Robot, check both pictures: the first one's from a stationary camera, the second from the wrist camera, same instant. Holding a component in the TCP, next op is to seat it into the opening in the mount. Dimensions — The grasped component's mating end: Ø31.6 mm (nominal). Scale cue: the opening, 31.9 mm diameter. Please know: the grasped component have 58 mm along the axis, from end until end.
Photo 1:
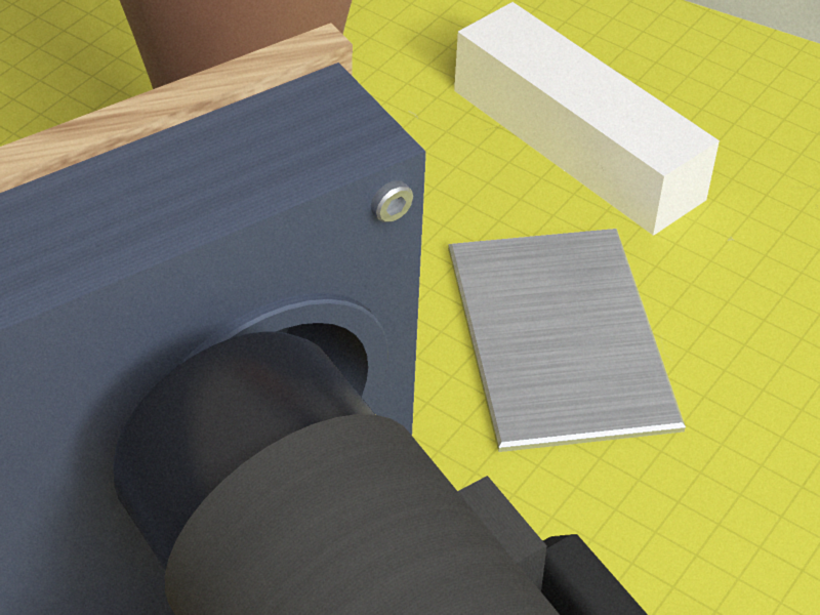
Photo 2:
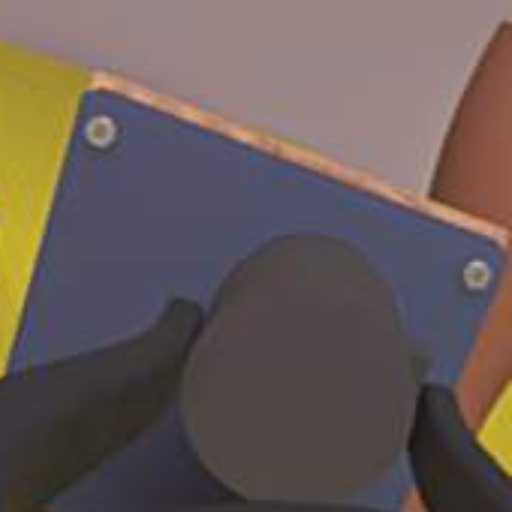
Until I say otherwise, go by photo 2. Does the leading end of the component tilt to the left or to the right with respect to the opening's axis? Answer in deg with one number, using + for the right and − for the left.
0
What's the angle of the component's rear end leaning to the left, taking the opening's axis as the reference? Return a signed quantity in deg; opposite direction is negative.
0
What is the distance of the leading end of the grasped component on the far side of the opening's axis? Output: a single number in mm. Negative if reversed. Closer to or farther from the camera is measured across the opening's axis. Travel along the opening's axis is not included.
-14.6
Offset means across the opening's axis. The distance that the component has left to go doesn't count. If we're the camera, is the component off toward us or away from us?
toward us
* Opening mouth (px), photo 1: (269, 414)
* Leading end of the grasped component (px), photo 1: (221, 423)
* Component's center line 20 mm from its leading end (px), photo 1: (302, 534)
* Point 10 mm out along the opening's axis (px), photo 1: (307, 463)
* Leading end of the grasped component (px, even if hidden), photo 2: (306, 311)
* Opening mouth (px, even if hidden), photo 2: (335, 372)
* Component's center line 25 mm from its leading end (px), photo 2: (303, 344)
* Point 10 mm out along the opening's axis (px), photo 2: (335, 387)
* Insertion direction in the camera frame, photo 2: [-0.04, -0.37, 0.93]
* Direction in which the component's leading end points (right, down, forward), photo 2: [-0.03, -0.37, 0.93]
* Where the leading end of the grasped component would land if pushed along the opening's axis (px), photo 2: (307, 303)
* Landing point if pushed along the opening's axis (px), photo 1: (195, 388)
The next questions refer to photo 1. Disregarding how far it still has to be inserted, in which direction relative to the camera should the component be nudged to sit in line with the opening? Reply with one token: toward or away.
away
